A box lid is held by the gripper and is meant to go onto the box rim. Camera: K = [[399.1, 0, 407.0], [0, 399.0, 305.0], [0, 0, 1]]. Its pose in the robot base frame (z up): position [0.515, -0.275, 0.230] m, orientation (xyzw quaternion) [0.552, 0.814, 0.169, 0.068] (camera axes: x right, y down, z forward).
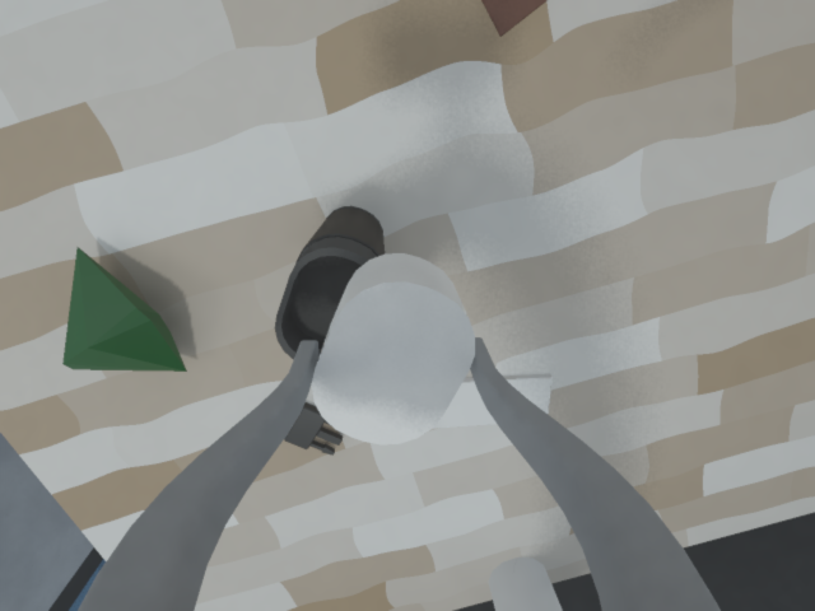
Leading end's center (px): (392, 325)
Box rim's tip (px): (330, 312)
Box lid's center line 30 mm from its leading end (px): (392, 369)
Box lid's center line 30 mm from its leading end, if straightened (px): (397, 368)
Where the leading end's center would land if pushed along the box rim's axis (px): (392, 323)
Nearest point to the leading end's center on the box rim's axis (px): (329, 313)
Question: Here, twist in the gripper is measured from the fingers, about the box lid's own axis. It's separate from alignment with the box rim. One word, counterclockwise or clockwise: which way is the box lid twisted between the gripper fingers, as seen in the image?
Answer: clockwise
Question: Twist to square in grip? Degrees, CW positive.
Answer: -24.2°
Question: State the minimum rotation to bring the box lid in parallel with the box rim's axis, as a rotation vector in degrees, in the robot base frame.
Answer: [-2, -2, 0]
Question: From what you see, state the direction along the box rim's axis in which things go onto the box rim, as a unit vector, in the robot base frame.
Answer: [0.00, 0.00, -1.00]
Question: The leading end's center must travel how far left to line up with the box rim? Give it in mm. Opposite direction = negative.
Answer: 21
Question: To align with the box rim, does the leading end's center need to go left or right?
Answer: Left
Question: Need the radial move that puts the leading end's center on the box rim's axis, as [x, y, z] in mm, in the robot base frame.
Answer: [3.5, -21.2, 0.0]
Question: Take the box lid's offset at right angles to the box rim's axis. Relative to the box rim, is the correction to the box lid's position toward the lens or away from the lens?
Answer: Toward the lens
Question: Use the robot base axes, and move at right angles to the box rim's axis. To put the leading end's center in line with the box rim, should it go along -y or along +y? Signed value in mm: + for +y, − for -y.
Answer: -21
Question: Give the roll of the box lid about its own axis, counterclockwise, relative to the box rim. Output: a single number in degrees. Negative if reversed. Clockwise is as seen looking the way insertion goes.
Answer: -2.0
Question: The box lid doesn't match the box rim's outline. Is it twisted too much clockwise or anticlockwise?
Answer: clockwise
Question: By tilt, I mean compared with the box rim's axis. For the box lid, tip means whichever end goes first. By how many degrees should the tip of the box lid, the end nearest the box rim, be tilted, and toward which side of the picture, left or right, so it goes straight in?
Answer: 2.3° to the left
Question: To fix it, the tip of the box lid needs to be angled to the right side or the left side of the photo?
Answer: It needs to be angled to the left side.
